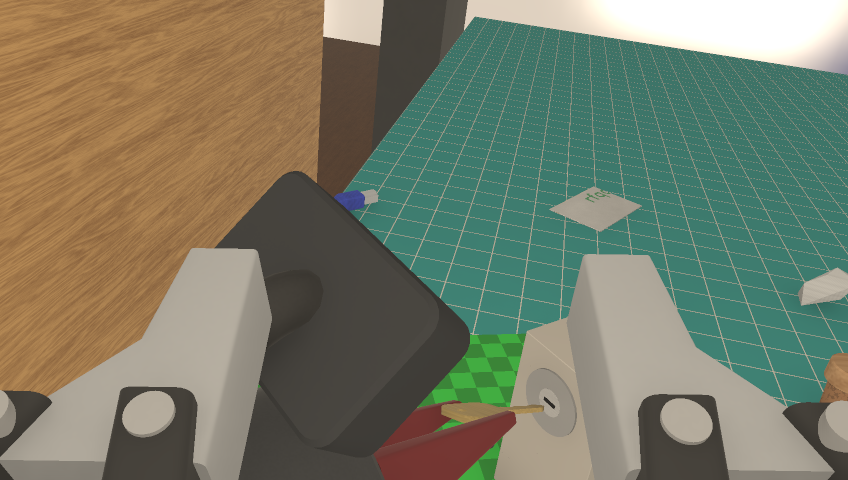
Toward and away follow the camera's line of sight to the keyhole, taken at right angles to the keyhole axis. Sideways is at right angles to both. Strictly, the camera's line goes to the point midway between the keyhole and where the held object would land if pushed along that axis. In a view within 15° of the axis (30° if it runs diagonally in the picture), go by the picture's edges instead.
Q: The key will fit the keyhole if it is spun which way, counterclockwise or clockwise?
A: clockwise
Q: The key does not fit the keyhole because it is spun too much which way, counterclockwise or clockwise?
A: counterclockwise
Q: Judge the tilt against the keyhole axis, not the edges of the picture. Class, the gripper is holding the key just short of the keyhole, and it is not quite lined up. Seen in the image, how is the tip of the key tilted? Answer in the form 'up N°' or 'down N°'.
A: down 13.5°
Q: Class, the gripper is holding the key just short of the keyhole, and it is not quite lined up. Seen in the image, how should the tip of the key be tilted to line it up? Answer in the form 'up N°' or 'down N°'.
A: up 13.5°
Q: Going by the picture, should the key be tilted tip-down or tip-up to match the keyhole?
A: tip-up
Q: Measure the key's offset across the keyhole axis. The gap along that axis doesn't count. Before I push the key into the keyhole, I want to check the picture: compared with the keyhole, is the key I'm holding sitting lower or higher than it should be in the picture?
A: lower
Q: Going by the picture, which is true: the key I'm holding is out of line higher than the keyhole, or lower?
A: lower
